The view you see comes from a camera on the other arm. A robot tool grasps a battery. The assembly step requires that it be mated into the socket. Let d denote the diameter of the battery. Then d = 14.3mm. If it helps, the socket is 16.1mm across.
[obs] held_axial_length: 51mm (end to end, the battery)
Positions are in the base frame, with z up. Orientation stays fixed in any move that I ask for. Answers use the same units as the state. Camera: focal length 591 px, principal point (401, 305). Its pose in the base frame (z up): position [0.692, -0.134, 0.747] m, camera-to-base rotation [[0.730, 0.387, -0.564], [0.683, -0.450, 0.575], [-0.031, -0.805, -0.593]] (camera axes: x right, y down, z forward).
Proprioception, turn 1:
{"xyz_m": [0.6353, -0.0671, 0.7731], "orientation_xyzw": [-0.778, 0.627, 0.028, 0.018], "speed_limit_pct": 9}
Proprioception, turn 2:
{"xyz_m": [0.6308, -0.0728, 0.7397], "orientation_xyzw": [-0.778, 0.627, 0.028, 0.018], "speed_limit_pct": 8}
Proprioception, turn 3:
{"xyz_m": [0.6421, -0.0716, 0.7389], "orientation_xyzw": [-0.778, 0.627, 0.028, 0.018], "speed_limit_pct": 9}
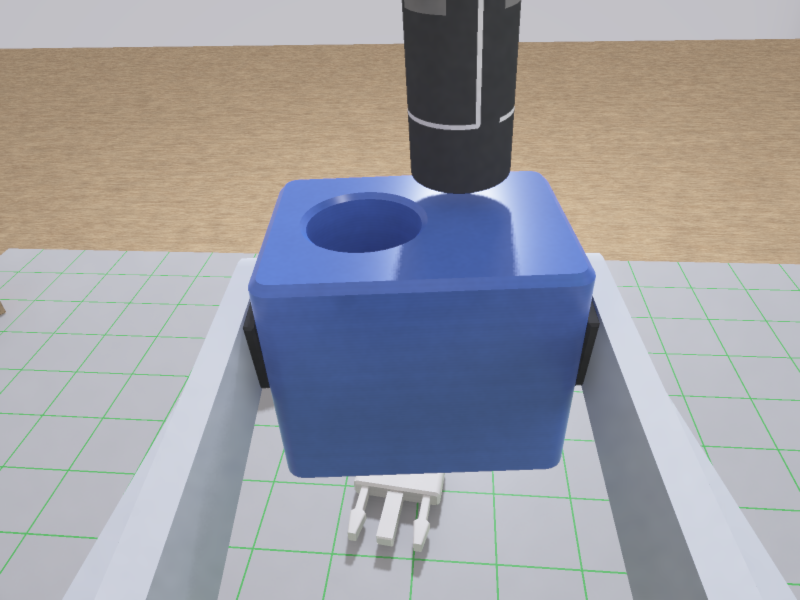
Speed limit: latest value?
9%
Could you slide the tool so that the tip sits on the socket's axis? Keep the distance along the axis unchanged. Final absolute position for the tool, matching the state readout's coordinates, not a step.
[0.6372, -0.0867, 0.7389]
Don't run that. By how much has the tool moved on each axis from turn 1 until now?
[0.0068, -0.0045, -0.0342]
